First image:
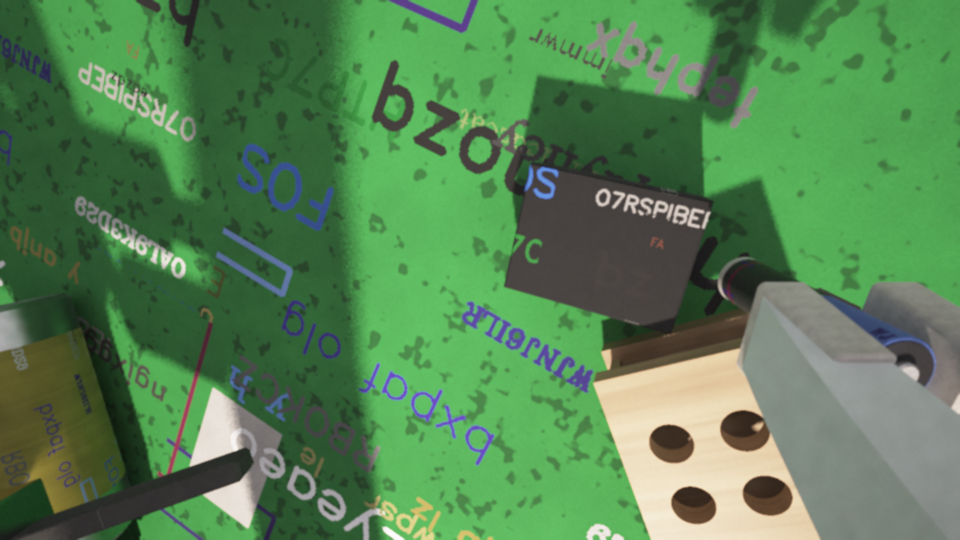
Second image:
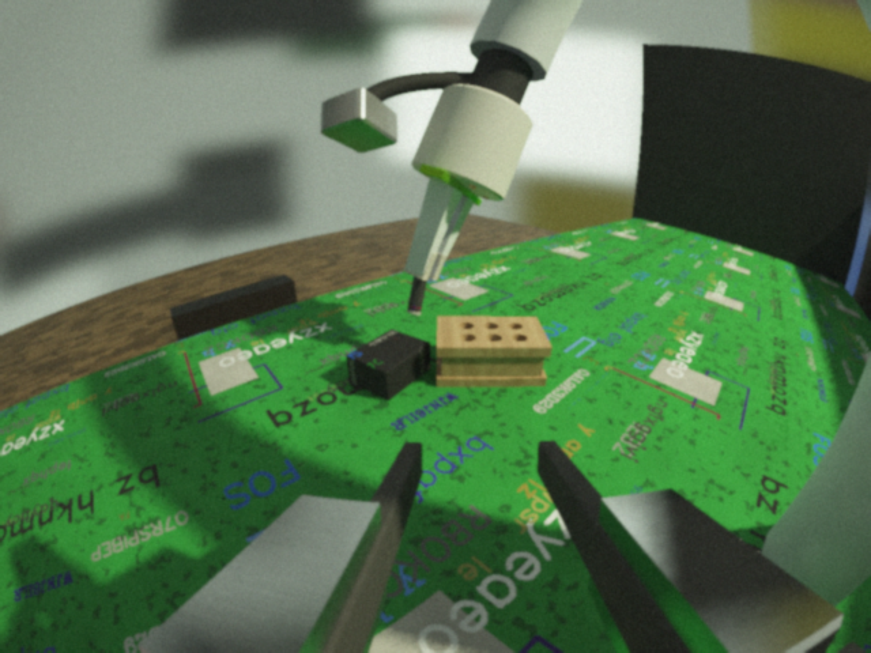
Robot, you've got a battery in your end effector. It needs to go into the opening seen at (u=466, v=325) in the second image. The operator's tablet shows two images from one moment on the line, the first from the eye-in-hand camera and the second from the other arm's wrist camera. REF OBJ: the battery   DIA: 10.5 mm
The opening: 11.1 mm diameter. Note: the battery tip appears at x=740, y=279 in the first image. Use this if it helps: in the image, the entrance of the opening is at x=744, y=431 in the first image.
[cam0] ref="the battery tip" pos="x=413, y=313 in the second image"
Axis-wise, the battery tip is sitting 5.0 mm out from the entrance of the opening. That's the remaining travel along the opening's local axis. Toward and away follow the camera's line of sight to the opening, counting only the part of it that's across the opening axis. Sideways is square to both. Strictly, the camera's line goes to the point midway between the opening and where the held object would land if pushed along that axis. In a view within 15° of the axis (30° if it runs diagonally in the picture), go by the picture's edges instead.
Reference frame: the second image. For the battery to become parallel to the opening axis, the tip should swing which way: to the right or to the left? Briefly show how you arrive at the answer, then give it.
Tip at x=413, y=313
20 mm back along its center line: x=418, y=286
If it were straight, that would be at x=412, y=287
The difference has a component of 5.4 px to the right
At about 1.39 px/mm, that's 5.4 / 1.39 = 3.9 mm
Its back end leans asin(3.9 / 20) = 11° that way, so its tip points to the left
Answer: right
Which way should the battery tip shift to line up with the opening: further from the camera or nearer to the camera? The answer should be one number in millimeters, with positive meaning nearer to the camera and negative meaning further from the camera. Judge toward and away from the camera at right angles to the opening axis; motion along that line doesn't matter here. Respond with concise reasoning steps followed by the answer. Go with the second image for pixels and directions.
The second image: tip at x=413, y=313, opening at x=466, y=325
The first image: tip at x=740, y=279, opening at x=744, y=431
Let g be the gap along the axis, d the offset away from the second image's camera, and s the offset to the right in the second image
s ≈ -38.2 mm
In the second image it looks 7.5 mm out along the axis: 0.9 g + 0.44 d + 0.04 s = 7.5
In the first image it looks 10.2 mm across the axis (right is positive): 1.0 d - 0.01 s = 10.2
Solving: g = 5.2 mm, d = 9.8 mm
Answer: +9.8
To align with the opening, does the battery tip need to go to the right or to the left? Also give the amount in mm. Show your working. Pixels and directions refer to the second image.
Tip at x=413, y=313, opening at x=466, y=325
Gap along the axis ≈ 5.0 mm
Pushed straight in, it lands at x=413, y=319
Its miss has a component of 52.7 px to the left
Scale that way ≈ 1.38 px/mm
Offset = 52.7 / 1.38 = 38.2 mm
Answer: 38.2 mm right
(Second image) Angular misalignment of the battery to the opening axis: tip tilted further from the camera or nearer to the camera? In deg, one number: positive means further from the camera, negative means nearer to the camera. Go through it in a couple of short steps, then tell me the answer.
If it were straight, the battery would be seen about 65° from end-on
It's seen about 80° from end-on
Its back end leans 80 - 65 = 15° further from the camera, so its tip points nearer to the camera
Answer: -15
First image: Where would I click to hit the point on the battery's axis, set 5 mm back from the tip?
x=752, y=285
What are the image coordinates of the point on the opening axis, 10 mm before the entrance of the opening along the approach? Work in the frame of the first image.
x=752, y=452
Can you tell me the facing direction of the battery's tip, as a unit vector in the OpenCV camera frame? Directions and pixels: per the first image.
[0.00, -0.28, 0.96]
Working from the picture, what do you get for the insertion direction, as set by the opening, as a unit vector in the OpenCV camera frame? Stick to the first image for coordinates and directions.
[0.32, -0.19, 0.93]
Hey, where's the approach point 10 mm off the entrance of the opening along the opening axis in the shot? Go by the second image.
x=466, y=313
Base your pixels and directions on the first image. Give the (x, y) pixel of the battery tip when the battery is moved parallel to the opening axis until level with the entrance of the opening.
x=736, y=274
